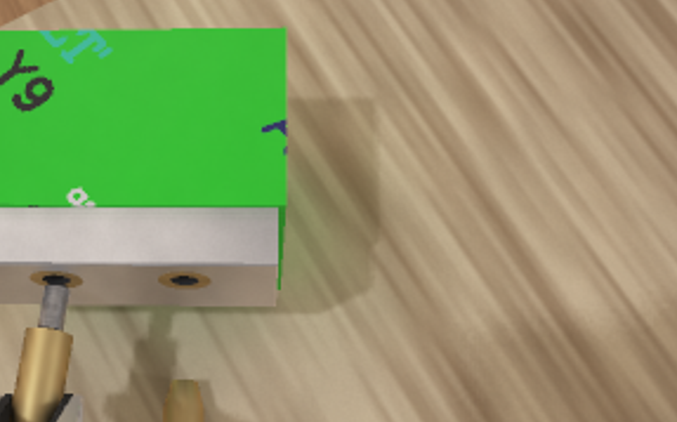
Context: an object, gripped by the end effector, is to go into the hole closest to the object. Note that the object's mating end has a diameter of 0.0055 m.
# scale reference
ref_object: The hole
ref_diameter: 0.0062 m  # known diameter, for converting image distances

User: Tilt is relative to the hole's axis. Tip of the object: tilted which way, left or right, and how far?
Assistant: 5° to the right

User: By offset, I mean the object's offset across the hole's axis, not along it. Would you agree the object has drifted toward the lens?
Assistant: No
